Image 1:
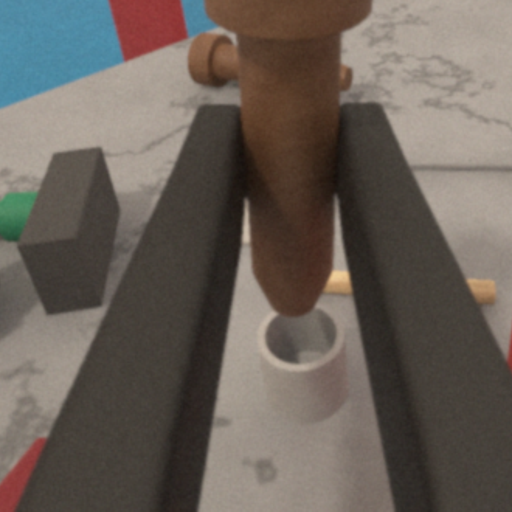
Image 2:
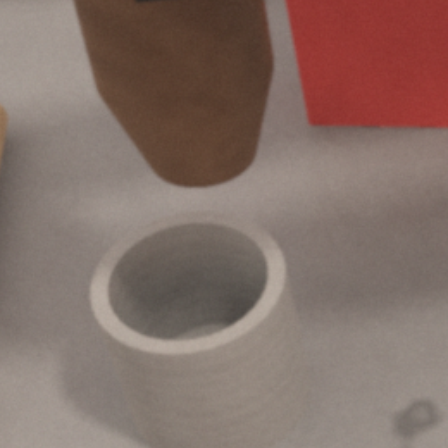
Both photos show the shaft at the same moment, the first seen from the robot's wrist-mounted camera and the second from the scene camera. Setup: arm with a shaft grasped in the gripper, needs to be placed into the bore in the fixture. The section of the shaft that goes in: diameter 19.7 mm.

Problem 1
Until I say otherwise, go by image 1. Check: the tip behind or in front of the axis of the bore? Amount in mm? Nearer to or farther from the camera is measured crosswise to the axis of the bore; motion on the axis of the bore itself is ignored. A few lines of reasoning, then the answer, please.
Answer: Image 1: tip at (293, 298), bore at (300, 333)
Image 2: tip at (203, 154), bore at (188, 280)
Let g be the gap along the axis, d the offset away from image 1's camera, and s the offset to the right in image 1
s ≈ -0.8 mm
In image 1 it looks 8.7 mm out along the axis: 0.65 g + 0.76 d = 8.7
In image 2 it looks 5.7 mm across the axis (right is positive): -1.0 d - 0.01 s = 5.7
Solving: g = 20.0 mm, d = -5.7 mm
Final answer: In front, 5.7 mm
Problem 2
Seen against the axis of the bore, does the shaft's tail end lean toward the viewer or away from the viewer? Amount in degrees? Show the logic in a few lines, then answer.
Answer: If it were straight, the shaft would be seen about 44° from end-on
It's seen about 41° from end-on
Its tail end leans 44 - 41 = 3° toward the viewer, so its tip points away from the viewer
Final answer: Toward, 3°
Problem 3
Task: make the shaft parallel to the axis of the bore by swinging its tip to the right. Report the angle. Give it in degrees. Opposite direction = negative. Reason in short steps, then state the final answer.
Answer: Tip at (293, 298)
50 mm back along its center line: (290, 131)
If it were straight, that would be at (271, 127)
The difference has a component of 18.6 px to the right
At about 4.85 px/mm, that's 18.6 / 4.85 = 3.8 mm
Its tail end leans asin(3.8 / 50) = 4° that way, so its tip points to the left
Final answer: +4
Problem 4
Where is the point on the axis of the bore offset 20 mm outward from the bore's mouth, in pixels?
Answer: (294, 281)
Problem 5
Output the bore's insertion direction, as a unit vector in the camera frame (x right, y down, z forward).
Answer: [0.08, 0.84, 0.53]
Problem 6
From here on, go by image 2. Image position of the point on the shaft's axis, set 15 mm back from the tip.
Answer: (180, 45)
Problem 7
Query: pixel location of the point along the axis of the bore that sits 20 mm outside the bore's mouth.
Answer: (153, 163)
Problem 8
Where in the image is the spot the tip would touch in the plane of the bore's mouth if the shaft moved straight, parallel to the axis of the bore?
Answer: (234, 272)
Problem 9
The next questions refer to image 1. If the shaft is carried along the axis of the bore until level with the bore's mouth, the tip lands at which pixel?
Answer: (299, 351)
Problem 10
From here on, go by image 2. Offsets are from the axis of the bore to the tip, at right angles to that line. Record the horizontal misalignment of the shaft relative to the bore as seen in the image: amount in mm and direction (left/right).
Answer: 5.7 mm right
